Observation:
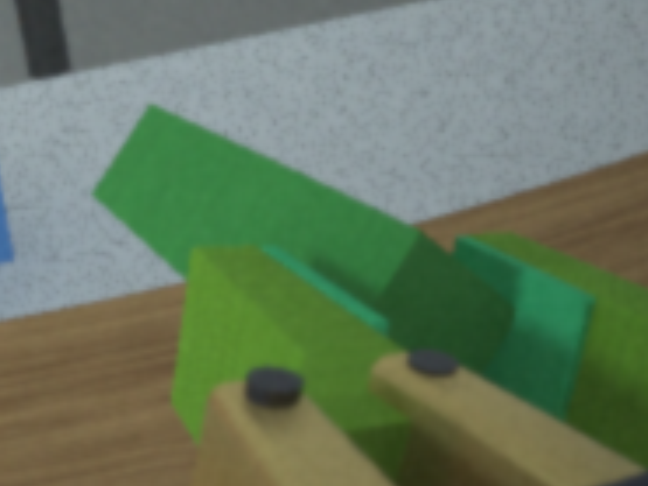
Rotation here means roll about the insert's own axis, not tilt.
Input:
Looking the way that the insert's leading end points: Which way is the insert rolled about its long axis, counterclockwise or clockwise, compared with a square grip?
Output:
Clockwise
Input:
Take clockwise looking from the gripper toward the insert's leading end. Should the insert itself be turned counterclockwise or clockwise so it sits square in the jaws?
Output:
Counterclockwise
